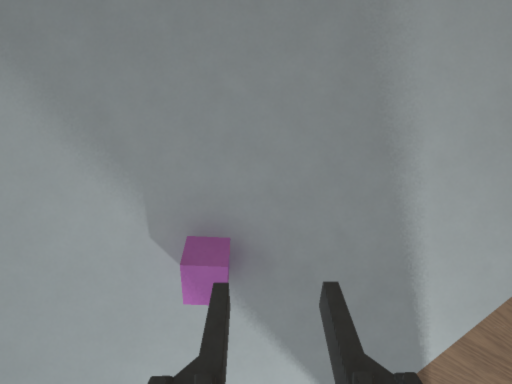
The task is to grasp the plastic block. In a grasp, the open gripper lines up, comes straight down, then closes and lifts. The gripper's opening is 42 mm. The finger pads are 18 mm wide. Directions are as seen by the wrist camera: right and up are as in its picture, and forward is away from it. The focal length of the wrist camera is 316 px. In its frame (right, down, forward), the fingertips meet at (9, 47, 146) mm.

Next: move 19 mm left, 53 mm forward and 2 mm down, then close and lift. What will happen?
A finger hits the plastic block on the way in.

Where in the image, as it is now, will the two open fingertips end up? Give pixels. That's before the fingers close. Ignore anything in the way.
(207, 270) and (274, 270)
